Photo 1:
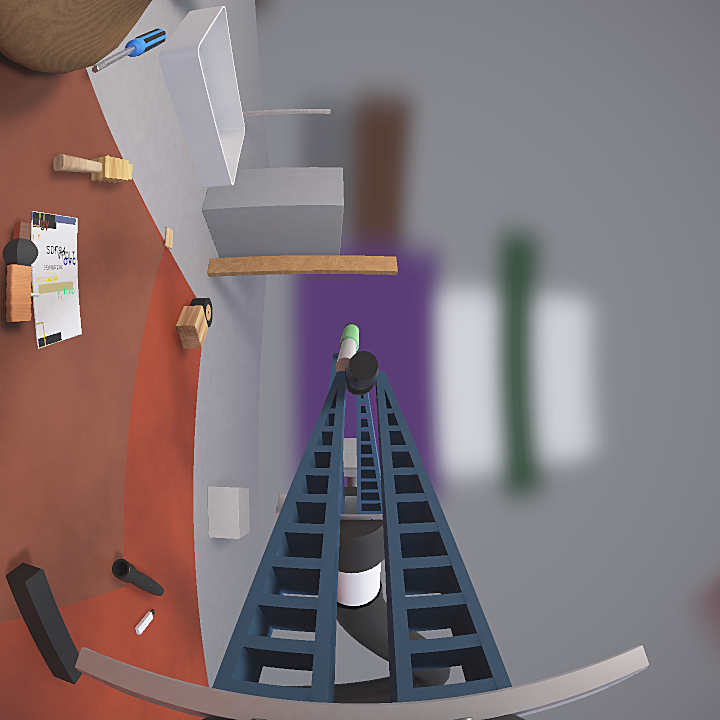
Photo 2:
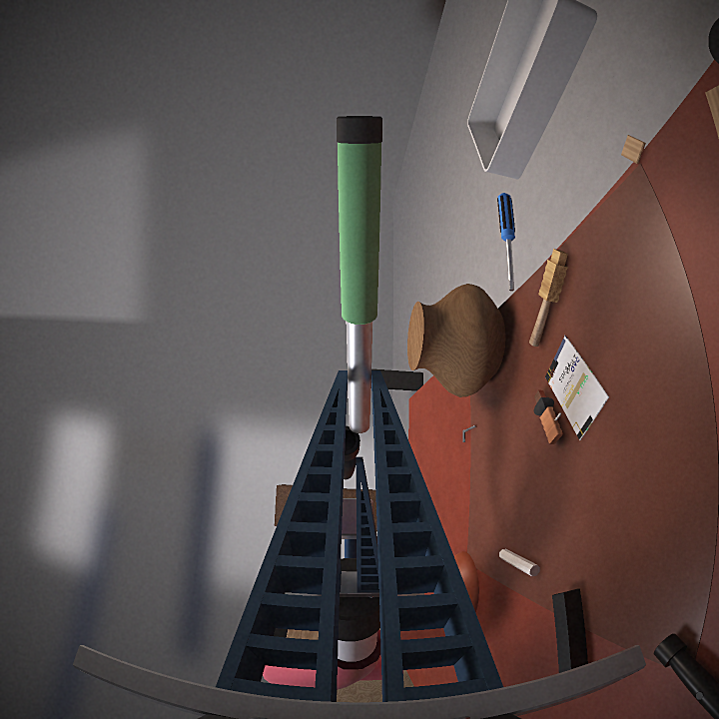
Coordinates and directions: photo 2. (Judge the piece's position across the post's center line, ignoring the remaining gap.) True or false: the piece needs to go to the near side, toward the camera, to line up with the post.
False

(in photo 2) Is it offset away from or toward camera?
Toward

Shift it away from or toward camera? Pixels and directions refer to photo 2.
Away

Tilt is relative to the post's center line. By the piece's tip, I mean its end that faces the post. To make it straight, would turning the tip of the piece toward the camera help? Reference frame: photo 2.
No

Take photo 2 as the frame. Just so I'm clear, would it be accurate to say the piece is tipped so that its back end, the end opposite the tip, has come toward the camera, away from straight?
No

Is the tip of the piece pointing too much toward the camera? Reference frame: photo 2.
Yes

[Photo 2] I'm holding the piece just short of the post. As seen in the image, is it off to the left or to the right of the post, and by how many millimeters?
To the left, 7.3 mm
